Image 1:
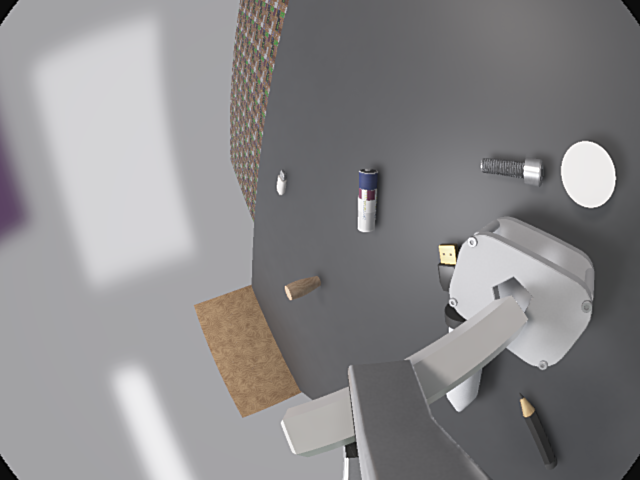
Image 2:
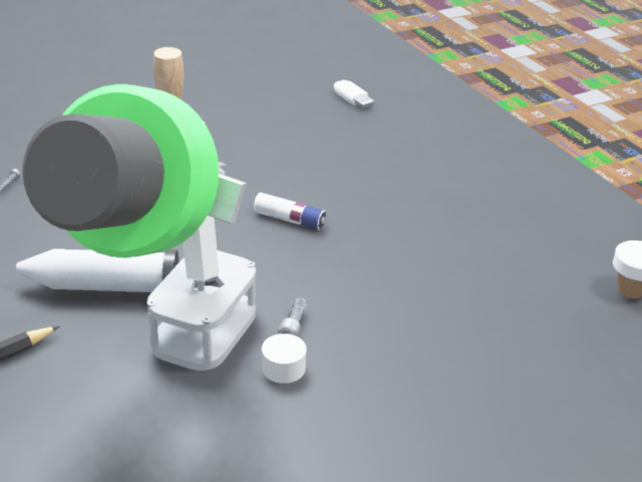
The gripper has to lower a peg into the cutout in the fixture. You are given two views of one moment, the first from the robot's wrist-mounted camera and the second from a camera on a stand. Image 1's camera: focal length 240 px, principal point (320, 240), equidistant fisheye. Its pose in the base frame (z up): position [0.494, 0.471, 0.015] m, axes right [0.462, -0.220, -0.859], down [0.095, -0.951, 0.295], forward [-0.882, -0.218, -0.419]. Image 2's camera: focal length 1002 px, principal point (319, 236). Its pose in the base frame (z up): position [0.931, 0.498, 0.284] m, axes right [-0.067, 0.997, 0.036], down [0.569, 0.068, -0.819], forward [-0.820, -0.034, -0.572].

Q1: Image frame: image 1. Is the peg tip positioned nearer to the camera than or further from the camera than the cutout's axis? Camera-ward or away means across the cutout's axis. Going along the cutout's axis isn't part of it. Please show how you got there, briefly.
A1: Image 1: tip at (511, 314), cutout at (511, 299)
Image 2: tip at (202, 276), cutout at (207, 283)
Let g be the gap along the axis, d the offset away from image 1's camera, and s the offset to the right in image 1
s ≈ 3.8 mm
In image 1 it looks 4.7 mm out along the axis: 0.57 g + 0.82 d - 0.02 s = 4.7
In image 2 it looks -2.8 mm across the axis (right is positive): -0.83 d - 0.56 s = -2.8
Solving: g = 7.2 mm, d = 0.8 mm
=> Further

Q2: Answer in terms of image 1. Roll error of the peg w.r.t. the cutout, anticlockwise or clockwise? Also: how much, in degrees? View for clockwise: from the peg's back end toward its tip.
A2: 0°

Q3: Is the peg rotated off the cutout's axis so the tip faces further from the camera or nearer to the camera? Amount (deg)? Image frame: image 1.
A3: Nearer, 13°

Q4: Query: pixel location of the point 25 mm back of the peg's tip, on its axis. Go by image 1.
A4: (468, 348)

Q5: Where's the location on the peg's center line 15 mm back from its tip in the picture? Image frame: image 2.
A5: (199, 251)

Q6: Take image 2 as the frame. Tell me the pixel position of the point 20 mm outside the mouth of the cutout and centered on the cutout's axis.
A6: (206, 255)

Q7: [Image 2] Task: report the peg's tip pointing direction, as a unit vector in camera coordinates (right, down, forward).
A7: [0.06, 0.95, 0.31]

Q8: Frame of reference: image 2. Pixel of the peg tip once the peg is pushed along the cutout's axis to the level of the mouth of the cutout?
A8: (202, 285)

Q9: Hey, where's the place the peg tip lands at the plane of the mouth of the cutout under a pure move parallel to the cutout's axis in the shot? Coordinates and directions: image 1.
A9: (516, 305)

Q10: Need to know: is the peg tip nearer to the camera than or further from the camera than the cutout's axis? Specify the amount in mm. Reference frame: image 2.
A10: Nearer, 2.7 mm

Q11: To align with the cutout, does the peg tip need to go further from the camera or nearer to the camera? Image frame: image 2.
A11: Further
